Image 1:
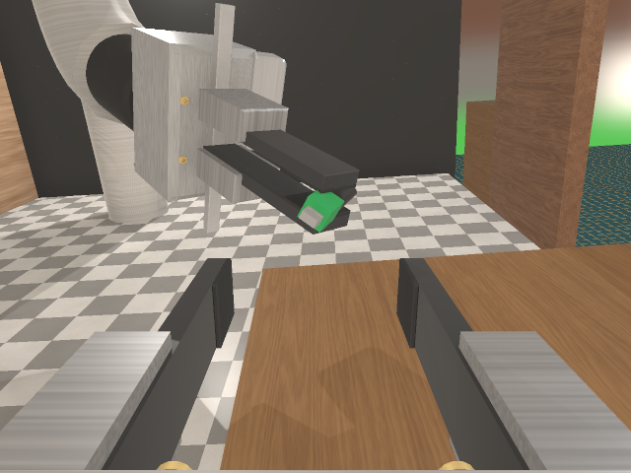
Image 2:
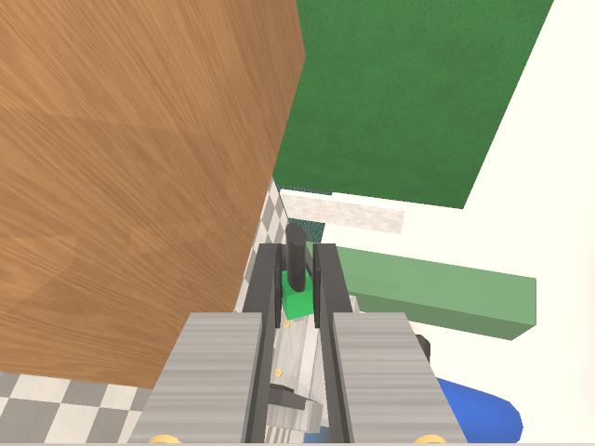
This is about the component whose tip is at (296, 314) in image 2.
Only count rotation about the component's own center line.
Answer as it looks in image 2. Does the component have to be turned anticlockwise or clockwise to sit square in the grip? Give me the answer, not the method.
Clockwise

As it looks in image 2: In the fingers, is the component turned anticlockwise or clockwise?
Anticlockwise

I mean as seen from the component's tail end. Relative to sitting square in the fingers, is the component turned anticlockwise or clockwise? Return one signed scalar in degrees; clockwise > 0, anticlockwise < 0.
-18

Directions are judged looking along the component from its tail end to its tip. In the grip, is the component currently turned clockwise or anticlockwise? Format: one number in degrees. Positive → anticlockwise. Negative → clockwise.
18
